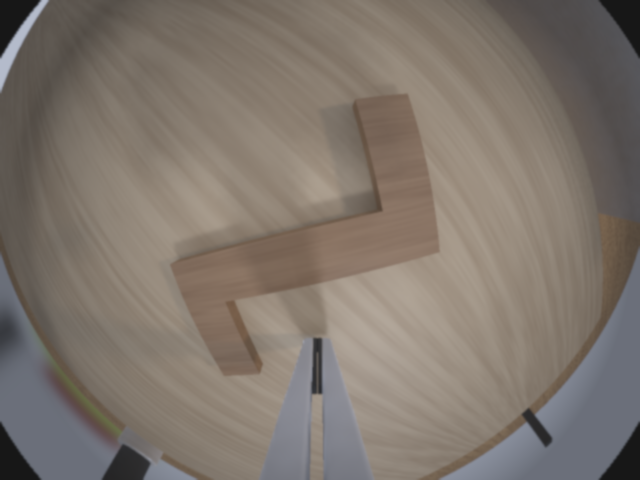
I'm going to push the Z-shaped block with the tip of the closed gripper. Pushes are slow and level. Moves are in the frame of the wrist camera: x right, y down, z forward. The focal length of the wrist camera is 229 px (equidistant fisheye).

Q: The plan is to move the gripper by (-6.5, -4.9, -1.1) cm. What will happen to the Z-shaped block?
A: It slides, and turns clockwise by about 15° (seen from above).
